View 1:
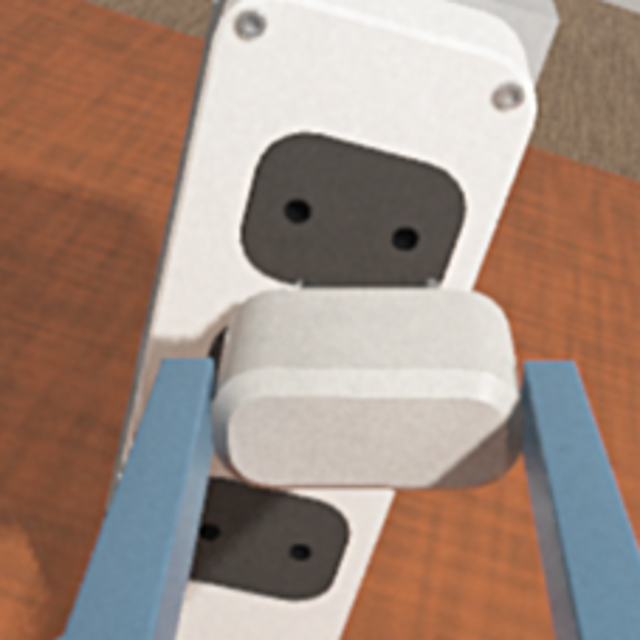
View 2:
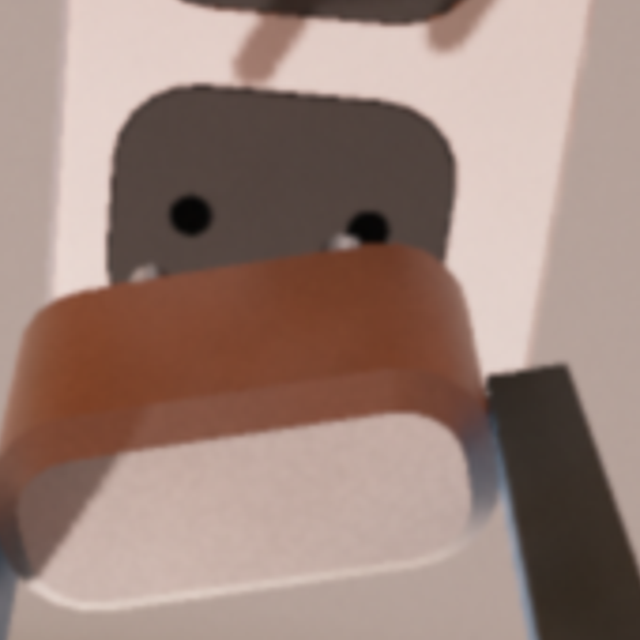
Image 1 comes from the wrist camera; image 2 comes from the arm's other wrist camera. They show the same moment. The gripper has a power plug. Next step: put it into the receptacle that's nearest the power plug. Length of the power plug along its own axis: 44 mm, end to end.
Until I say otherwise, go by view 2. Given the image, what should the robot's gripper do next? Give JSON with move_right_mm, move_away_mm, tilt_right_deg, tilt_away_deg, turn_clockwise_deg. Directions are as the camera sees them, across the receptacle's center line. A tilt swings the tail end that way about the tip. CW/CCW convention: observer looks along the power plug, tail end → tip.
{"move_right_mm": 3.5, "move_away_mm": 2.2, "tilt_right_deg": 0, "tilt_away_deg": -3, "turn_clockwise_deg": 15}
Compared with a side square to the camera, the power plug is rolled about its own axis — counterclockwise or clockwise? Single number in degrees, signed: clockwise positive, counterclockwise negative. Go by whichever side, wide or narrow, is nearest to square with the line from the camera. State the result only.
-11
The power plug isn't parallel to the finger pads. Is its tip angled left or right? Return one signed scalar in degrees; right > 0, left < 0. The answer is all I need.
0
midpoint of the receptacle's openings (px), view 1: (351, 225)
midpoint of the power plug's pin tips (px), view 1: (368, 288)
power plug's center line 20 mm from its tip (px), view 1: (368, 351)
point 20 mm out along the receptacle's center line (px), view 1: (348, 282)
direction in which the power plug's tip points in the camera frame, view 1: [0.02, -0.52, 0.86]
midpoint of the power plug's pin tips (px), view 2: (245, 268)
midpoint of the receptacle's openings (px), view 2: (279, 223)
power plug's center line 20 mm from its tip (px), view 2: (244, 367)
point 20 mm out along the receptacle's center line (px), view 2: (282, 301)
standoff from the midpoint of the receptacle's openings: 17.0 mm
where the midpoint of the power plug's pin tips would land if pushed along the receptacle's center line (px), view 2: (246, 204)
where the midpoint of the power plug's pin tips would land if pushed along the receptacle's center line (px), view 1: (370, 239)
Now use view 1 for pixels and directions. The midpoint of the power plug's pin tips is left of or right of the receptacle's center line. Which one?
right
